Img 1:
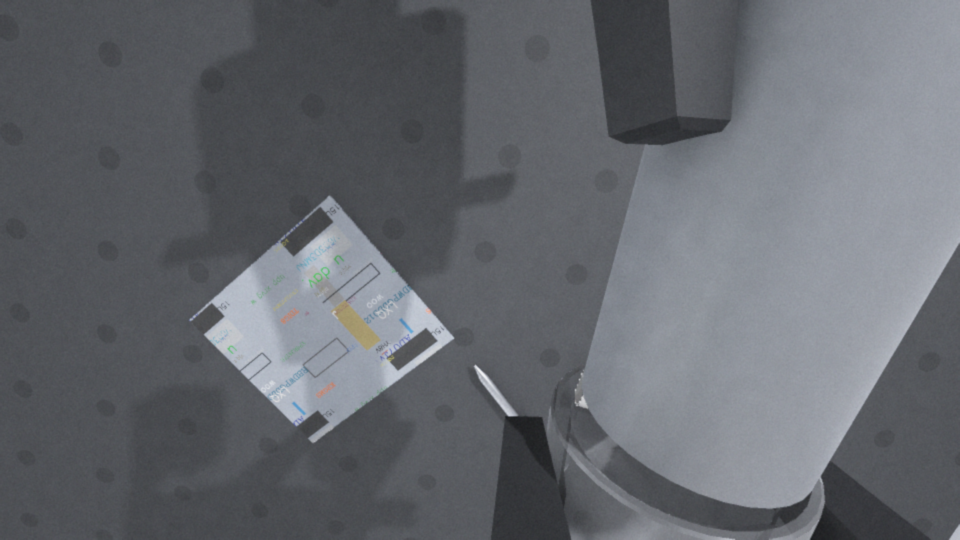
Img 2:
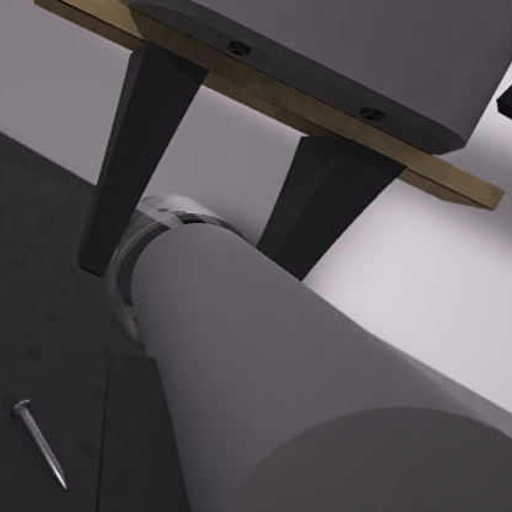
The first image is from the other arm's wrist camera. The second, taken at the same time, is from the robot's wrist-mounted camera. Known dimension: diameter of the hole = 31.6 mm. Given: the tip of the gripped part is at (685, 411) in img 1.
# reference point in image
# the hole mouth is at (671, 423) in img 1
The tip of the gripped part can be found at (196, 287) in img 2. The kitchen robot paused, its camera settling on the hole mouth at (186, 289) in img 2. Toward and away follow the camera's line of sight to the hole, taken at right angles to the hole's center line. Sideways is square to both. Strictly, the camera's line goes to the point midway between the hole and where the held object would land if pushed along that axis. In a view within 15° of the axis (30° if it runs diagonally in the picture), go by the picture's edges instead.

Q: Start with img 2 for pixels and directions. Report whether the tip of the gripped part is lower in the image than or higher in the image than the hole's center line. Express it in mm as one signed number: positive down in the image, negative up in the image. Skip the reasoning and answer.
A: -2
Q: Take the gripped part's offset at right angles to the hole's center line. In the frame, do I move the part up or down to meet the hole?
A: down
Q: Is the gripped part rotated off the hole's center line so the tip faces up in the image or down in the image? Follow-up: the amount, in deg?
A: Down, 2.4°
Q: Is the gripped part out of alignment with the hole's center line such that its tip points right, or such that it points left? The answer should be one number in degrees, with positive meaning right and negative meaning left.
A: 4.1
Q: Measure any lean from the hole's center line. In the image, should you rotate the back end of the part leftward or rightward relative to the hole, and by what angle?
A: Rightward, 4.1°
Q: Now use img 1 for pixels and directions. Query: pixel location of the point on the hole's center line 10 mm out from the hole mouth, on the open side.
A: (685, 370)
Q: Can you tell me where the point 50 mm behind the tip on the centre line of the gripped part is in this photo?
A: (836, 32)
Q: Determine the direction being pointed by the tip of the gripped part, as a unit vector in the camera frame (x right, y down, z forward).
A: [-0.13, 0.93, 0.35]
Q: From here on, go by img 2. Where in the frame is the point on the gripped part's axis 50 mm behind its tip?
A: (286, 419)
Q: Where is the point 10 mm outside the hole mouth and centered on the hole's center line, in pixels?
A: (199, 306)
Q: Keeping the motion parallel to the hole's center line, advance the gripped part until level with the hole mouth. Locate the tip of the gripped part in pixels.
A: (191, 280)
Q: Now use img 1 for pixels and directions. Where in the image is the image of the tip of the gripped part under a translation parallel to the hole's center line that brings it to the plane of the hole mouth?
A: (679, 434)
